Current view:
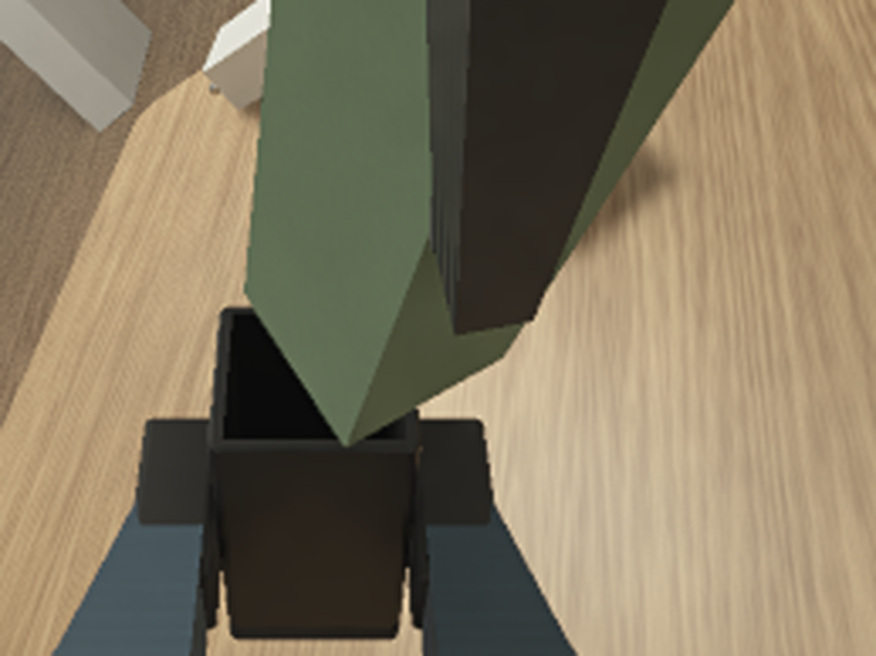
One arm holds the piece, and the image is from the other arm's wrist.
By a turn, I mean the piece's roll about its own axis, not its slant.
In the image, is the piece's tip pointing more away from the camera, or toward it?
away
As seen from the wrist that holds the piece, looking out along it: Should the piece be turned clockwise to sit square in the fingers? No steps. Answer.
yes
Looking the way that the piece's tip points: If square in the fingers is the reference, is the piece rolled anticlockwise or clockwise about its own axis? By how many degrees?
anticlockwise, 22.7°
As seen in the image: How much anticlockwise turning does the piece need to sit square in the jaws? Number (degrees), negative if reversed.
-22.7
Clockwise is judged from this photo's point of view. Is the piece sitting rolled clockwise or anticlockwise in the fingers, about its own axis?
anticlockwise
